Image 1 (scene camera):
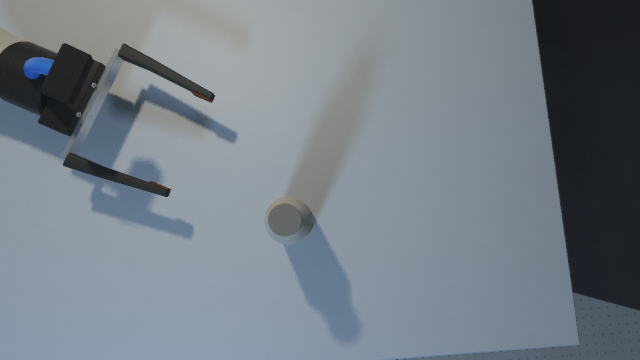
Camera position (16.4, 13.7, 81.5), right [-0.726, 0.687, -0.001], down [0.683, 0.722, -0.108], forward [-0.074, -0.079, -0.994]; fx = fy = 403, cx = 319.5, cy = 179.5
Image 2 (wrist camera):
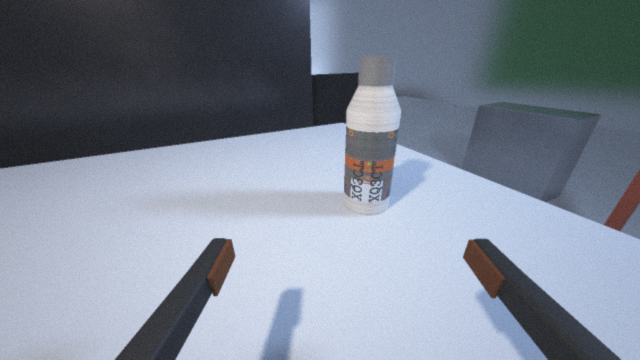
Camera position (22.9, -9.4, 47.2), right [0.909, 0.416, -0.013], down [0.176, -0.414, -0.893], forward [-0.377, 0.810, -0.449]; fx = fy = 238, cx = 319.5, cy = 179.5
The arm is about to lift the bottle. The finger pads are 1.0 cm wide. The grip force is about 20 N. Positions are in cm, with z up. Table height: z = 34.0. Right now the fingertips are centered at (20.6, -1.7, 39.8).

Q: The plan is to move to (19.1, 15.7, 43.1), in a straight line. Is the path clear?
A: Yes.

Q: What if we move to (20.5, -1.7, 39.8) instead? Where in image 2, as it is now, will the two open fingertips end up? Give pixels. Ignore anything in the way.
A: (231, 246) and (461, 247)

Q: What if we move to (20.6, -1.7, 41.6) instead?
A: (226, 213) and (476, 213)

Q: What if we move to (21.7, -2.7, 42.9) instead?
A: (218, 206) and (528, 206)
